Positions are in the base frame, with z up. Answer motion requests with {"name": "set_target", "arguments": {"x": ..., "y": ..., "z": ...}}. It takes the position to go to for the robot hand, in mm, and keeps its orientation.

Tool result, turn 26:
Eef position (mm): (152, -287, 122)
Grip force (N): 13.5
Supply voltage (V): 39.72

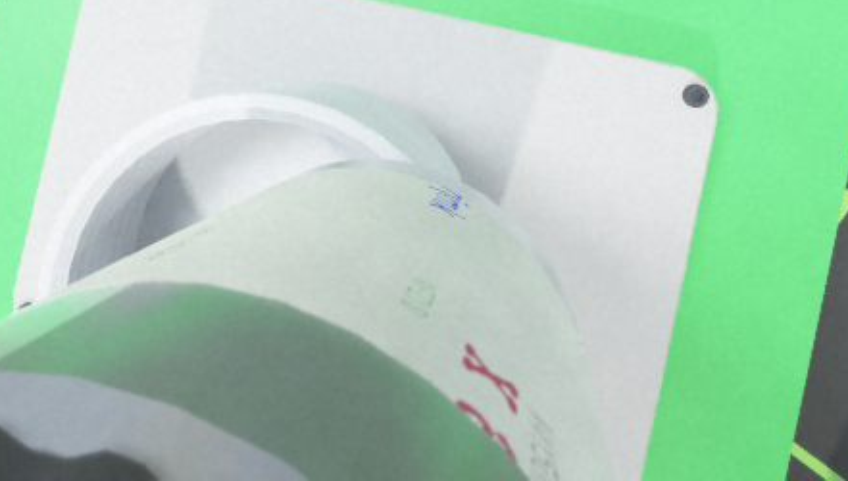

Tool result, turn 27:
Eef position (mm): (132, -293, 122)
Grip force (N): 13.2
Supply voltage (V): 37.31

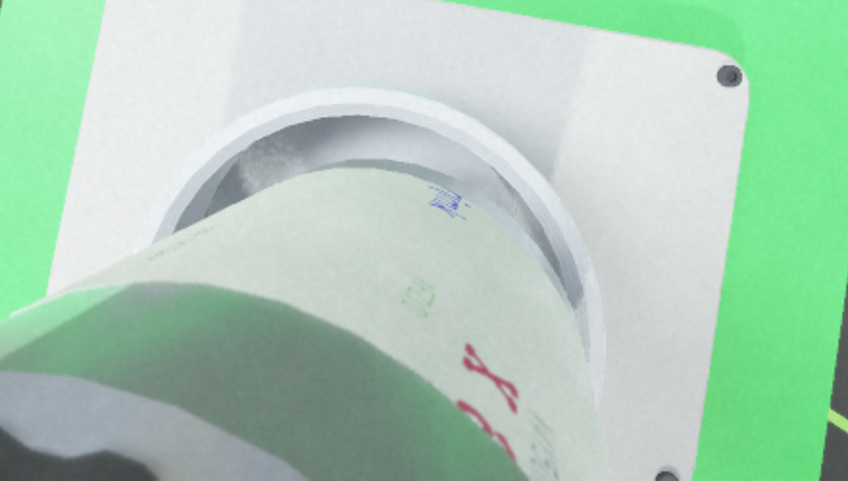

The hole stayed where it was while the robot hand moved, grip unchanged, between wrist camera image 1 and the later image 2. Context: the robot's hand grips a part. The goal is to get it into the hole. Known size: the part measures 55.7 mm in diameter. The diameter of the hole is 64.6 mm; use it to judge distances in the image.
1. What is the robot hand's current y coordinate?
-293 mm
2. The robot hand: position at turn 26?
(152, -287, 122)
